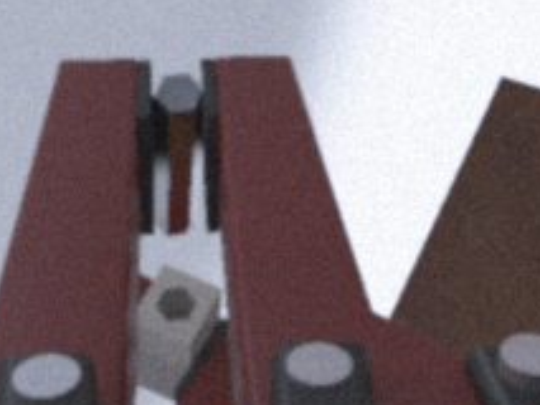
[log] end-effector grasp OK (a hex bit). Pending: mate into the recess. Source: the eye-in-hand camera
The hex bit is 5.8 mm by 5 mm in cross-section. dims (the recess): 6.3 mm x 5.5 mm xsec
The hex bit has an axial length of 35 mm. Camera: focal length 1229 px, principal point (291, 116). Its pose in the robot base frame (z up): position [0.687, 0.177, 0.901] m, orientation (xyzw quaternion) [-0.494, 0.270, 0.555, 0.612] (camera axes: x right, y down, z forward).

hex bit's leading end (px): (174, 218)
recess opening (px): (176, 304)
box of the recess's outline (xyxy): [156, 287, 196, 321]
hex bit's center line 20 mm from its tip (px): (177, 152)
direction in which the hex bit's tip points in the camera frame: [-0.10, 0.46, 0.88]
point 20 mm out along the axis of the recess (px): (174, 234)
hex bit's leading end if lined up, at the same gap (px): (173, 205)
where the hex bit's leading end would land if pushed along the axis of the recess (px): (178, 315)

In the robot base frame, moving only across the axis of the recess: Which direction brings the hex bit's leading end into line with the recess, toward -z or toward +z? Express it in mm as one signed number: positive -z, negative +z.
-1.2

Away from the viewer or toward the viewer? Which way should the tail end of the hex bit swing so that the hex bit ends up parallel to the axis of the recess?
away

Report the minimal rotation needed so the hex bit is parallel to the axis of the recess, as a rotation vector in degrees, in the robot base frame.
[-3, -6, 7]

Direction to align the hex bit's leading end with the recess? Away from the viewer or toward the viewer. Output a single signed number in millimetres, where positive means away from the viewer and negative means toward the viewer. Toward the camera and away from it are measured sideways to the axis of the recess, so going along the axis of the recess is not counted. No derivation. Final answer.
2.0

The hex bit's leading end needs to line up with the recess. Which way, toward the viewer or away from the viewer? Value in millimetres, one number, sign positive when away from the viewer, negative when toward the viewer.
2.0

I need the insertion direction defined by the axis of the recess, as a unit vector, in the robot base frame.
[-0.75, 0.64, 0.16]

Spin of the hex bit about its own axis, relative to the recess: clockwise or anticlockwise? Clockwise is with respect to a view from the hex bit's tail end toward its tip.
anticlockwise
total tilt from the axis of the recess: 10°
